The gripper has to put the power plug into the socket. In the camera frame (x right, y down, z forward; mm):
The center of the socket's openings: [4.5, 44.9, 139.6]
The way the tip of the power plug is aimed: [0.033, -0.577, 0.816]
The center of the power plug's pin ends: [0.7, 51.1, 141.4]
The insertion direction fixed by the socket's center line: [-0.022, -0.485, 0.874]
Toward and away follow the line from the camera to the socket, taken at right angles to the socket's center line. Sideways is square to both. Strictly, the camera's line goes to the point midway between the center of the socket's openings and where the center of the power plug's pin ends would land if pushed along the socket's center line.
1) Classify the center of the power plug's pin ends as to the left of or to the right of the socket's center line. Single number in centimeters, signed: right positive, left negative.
-0.4
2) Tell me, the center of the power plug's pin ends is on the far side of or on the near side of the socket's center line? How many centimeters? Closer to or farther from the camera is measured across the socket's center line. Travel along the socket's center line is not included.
far side, 0.6 cm
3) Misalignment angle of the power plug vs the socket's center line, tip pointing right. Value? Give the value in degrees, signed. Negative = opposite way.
3.4
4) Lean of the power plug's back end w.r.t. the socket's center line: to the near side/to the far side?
far side
